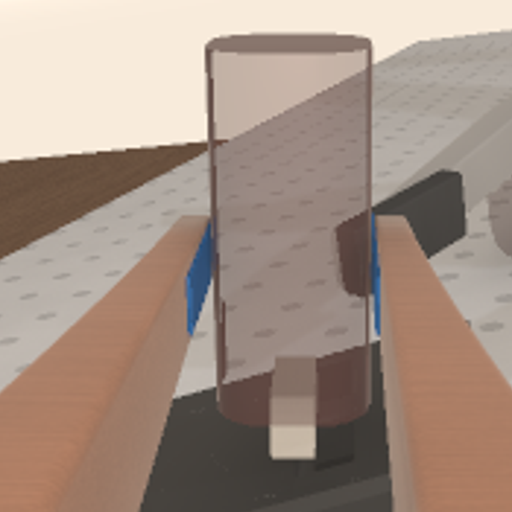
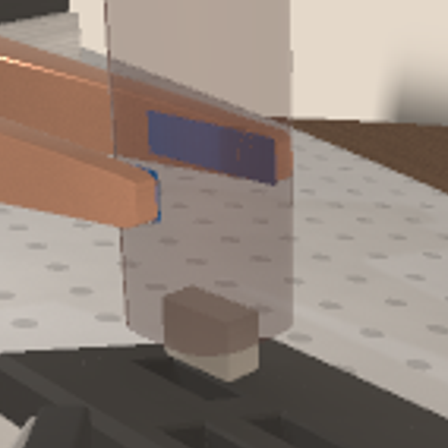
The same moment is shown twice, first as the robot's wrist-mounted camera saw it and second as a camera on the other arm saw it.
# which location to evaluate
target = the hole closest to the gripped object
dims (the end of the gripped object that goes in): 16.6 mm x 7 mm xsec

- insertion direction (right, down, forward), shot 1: [0.29, 0.92, 0.25]
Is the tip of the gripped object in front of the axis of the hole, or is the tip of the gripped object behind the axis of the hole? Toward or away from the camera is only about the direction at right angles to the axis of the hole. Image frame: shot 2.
behind
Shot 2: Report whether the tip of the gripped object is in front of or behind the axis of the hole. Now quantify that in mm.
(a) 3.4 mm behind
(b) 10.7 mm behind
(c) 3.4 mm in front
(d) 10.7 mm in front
a
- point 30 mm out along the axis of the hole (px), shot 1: (271, 280)
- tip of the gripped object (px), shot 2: (211, 361)
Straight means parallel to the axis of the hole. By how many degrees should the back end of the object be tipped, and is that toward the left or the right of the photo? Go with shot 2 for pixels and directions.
13°, toward the right.
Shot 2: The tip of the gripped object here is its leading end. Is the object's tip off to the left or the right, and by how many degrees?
The right, 13°
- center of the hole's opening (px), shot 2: (189, 377)
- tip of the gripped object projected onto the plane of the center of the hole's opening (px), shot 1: (299, 449)
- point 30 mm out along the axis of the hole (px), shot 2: (224, 208)
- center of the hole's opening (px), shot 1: (325, 441)
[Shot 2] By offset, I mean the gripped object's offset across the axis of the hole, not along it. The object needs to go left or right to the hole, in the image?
Left
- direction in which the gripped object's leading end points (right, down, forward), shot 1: [0.00, 0.96, 0.29]
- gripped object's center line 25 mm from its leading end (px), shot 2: (205, 226)
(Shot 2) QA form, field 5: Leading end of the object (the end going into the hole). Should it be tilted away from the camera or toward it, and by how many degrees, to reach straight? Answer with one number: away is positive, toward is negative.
-11°
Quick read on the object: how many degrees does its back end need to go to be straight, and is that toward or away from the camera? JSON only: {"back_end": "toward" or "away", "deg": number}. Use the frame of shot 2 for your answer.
{"back_end": "away", "deg": 11}
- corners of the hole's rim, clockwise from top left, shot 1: (301, 425), (352, 411), (352, 459), (297, 474)
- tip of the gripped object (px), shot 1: (295, 435)
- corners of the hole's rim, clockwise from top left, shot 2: (134, 360), (174, 358), (246, 394), (207, 398)
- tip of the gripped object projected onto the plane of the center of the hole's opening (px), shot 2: (208, 375)
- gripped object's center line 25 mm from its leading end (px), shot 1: (293, 296)
